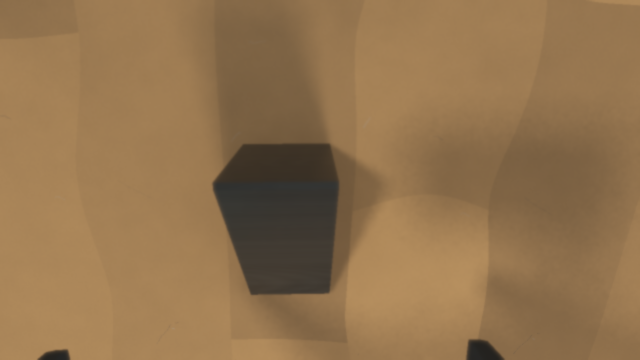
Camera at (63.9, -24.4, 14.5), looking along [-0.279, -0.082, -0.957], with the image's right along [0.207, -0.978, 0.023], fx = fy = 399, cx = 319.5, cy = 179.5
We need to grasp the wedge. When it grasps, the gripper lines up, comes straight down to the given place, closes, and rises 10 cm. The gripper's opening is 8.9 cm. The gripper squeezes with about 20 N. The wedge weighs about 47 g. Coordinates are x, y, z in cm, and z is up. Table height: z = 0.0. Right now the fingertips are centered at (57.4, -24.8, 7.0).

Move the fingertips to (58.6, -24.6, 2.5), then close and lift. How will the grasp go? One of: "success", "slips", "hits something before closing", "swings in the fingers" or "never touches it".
success

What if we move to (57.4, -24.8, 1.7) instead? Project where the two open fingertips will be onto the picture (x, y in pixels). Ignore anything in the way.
(158, 253) and (410, 248)

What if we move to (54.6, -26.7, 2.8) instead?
(196, 349) and (449, 342)

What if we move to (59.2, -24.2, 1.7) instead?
(147, 203) and (409, 198)

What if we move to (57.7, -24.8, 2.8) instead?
(147, 259) and (421, 253)
